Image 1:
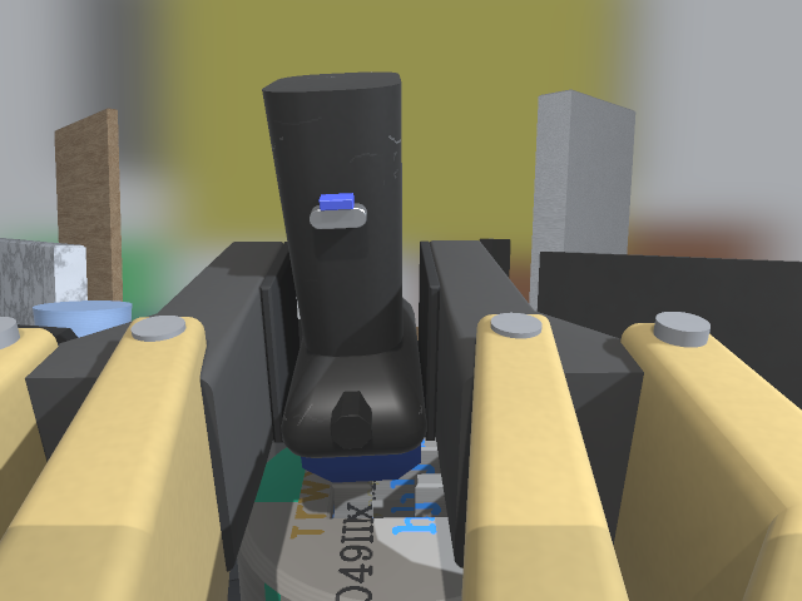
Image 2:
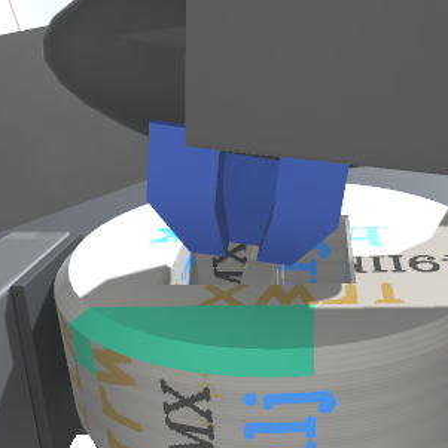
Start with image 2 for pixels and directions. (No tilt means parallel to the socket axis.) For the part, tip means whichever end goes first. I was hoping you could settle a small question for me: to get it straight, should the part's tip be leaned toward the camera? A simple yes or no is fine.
Yes
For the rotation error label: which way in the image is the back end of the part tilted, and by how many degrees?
Right, 9°
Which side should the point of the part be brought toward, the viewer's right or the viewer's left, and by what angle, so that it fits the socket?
The viewer's right, 9°
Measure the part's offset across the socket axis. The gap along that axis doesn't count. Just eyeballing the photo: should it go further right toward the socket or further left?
It should go further right.
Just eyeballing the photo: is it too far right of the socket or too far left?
It's too far left.
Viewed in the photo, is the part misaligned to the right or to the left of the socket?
Left
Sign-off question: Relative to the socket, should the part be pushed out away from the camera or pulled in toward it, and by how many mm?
Out away from the camera, 4 mm
